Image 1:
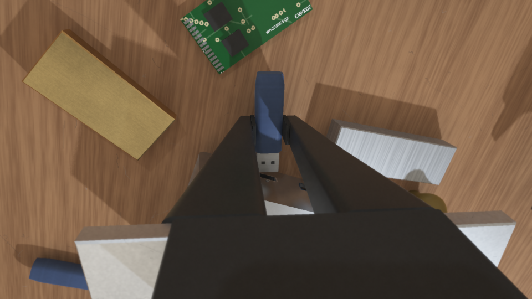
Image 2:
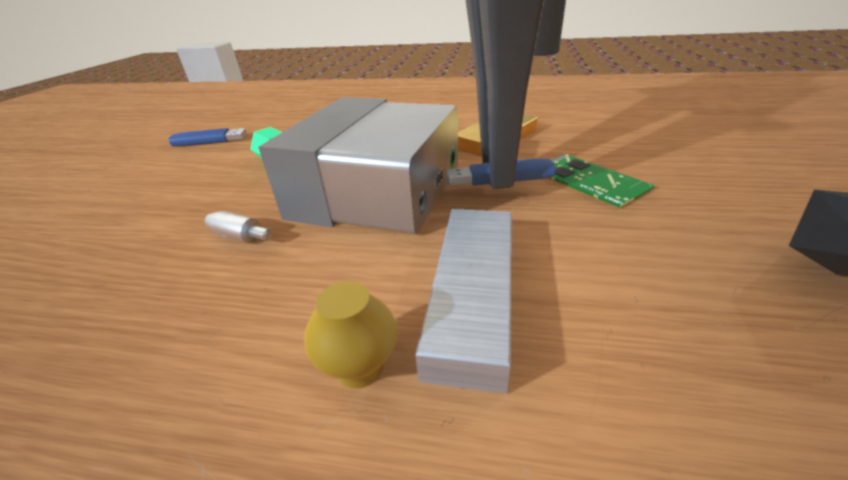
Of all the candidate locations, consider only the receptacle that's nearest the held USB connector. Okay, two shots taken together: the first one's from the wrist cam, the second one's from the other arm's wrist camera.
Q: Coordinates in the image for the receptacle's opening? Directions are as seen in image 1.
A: [265, 176]

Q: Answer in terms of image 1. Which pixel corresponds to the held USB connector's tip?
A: [267, 170]

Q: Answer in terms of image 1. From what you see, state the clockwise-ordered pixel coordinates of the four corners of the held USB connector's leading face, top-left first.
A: [256, 168], [277, 167], [278, 171], [256, 172]

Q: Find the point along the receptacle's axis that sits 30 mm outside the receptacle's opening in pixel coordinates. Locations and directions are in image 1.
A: [286, 128]

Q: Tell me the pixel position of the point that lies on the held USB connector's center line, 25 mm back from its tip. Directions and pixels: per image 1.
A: [268, 127]

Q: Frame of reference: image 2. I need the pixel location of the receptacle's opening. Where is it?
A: [439, 178]

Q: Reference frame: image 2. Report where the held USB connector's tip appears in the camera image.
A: [447, 177]

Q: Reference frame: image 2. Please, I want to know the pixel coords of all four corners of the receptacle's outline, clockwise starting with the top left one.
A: [442, 168], [442, 177], [435, 188], [435, 179]

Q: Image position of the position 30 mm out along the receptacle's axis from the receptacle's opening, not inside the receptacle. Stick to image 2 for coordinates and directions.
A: [497, 184]

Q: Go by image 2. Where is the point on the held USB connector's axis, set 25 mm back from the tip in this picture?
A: [496, 172]

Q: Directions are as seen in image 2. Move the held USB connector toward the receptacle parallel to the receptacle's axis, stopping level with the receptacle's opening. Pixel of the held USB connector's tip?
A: [439, 176]

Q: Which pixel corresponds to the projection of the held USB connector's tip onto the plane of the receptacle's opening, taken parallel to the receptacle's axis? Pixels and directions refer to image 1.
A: [264, 176]

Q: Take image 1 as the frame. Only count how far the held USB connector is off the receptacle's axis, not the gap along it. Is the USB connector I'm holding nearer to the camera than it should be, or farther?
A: It's nearer than it should be.

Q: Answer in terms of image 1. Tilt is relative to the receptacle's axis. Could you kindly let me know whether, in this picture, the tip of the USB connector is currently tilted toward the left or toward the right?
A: The tip is tilted toward the right.

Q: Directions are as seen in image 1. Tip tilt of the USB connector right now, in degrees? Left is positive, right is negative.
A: -18.9°

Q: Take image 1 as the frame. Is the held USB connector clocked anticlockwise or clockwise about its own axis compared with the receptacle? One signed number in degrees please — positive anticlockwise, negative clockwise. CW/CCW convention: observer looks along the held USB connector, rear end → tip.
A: -5.2

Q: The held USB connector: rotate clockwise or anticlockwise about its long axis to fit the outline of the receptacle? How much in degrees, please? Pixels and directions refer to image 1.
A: 5.2° anticlockwise

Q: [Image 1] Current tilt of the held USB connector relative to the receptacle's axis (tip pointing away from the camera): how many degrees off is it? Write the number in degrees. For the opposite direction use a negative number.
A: 9.4

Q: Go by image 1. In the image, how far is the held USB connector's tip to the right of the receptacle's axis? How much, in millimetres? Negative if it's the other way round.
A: -1
